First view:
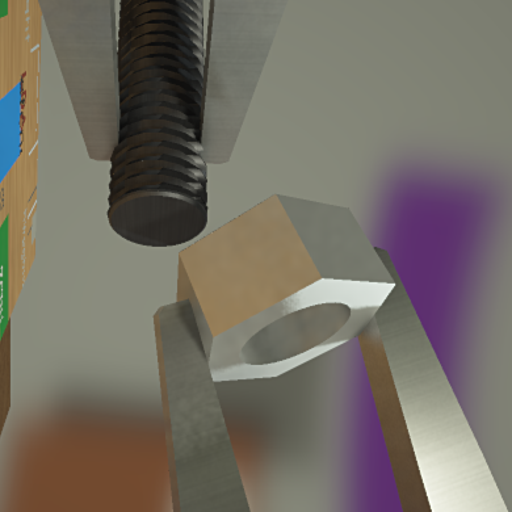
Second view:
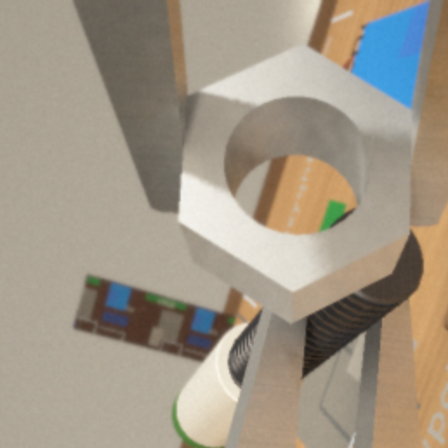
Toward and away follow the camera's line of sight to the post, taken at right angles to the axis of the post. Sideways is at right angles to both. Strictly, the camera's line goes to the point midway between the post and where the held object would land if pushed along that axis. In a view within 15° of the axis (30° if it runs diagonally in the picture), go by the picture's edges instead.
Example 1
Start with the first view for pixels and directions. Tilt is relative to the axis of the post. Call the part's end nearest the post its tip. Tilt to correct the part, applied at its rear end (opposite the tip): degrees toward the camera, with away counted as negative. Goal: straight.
-4°
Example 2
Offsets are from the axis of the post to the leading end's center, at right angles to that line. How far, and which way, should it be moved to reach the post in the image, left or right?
22.6 mm left
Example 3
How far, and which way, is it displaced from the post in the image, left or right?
22.6 mm right
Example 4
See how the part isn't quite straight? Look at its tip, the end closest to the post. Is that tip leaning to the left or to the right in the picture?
Left
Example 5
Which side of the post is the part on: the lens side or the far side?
the far side
